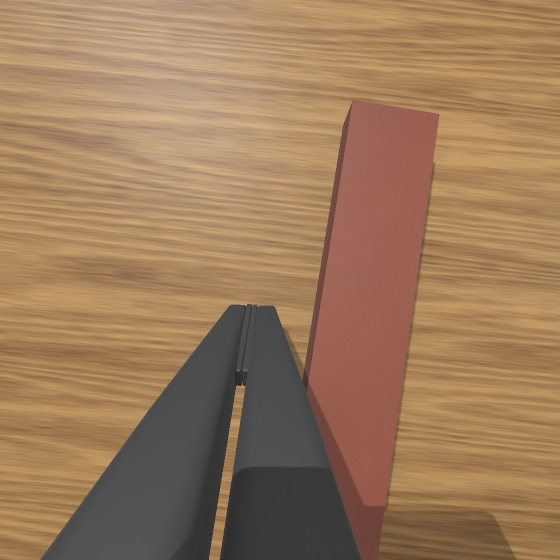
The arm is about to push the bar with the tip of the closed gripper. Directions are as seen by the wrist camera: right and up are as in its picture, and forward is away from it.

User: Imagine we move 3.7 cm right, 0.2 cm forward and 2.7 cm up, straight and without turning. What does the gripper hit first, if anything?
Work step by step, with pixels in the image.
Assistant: Path of the gripper's tip: (252, 310) to (351, 236)
Height above the table: 1.0 cm to 1.0 cm
After 1.9 cm, a finger hits the bar at (322, 300).
Answer: The bar
